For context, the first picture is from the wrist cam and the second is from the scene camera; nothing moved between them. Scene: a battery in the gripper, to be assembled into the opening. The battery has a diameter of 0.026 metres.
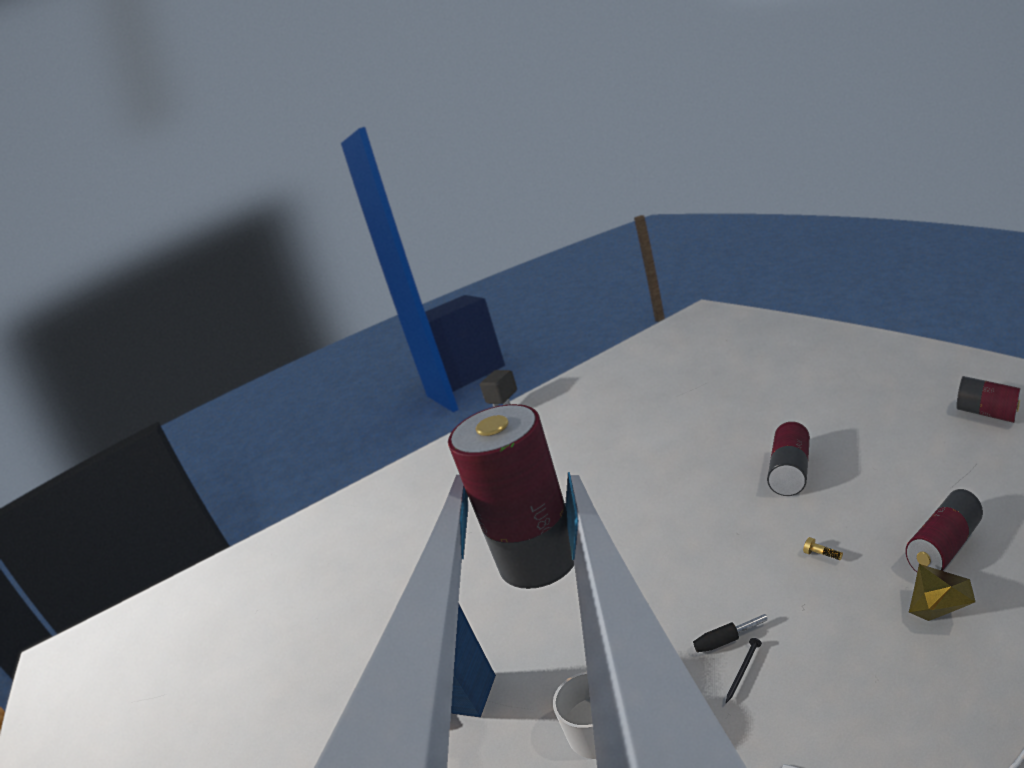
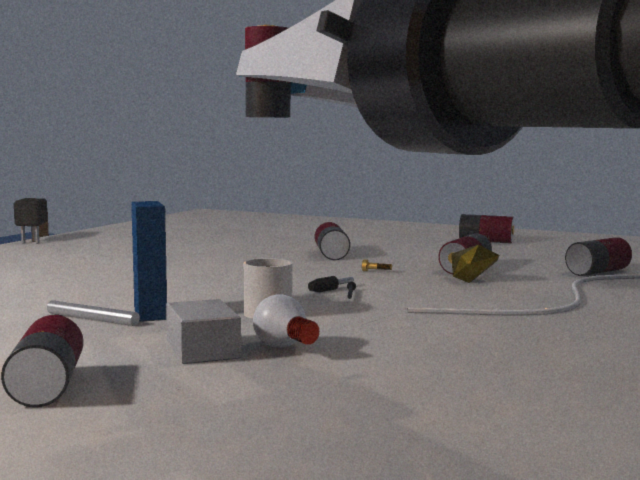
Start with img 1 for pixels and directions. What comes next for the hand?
It's lined up and straight, so slide it straight in.
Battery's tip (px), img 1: (538, 559)
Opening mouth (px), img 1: (586, 698)
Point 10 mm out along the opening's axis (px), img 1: (582, 686)
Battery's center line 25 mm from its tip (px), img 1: (517, 499)
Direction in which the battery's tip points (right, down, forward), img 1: [0.27, 0.88, 0.40]
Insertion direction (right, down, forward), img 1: [0.27, 0.88, 0.39]
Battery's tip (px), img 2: (268, 117)
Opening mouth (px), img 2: (268, 262)
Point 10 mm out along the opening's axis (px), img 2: (268, 246)
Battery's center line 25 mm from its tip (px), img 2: (268, 73)
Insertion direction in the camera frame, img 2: [-0.01, 0.99, 0.16]
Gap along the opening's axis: 85.0 mm
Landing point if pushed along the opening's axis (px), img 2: (268, 262)
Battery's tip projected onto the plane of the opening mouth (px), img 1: (586, 698)

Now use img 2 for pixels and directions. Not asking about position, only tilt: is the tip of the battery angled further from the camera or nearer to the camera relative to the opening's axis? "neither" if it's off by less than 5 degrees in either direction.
neither
